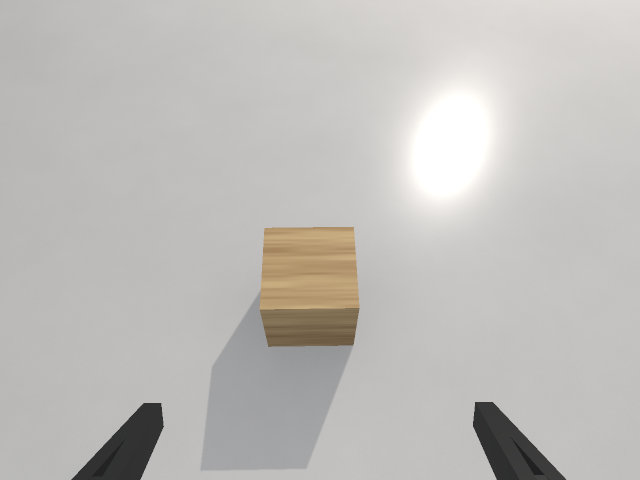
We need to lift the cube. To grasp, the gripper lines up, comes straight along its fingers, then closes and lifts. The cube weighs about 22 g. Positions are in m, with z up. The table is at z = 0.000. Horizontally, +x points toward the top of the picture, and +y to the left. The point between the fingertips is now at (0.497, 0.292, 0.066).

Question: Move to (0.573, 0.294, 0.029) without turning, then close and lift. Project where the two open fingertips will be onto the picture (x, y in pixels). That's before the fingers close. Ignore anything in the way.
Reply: (219, 232) and (405, 232)

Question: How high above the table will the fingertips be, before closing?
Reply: 0.029 m

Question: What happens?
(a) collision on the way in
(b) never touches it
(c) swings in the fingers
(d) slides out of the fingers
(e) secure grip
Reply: e
